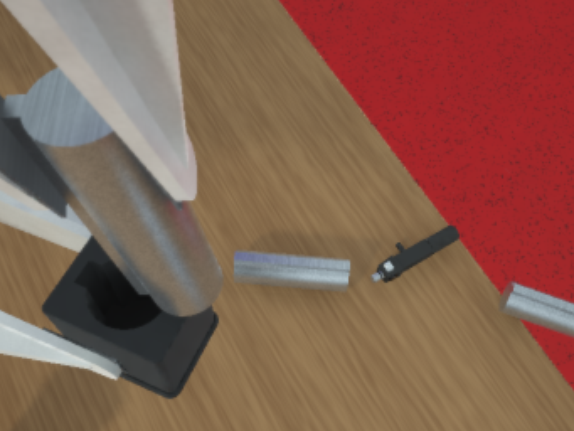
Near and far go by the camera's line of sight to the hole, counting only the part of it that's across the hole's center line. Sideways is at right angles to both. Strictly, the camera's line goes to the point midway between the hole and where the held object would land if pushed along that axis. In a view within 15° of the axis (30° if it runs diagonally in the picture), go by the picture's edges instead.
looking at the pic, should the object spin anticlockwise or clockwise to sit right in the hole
clockwise

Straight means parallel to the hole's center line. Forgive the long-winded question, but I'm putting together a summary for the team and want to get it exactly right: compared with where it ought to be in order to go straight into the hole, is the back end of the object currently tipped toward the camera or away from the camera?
Away

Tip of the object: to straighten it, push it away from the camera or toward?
Away

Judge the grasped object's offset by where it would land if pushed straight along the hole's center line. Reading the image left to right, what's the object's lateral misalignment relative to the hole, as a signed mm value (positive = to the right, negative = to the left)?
+14.8 mm

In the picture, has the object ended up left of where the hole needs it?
No

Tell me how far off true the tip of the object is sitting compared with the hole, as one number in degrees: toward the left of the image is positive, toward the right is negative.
-9°

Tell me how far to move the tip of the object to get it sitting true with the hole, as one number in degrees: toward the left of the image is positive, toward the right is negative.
9°
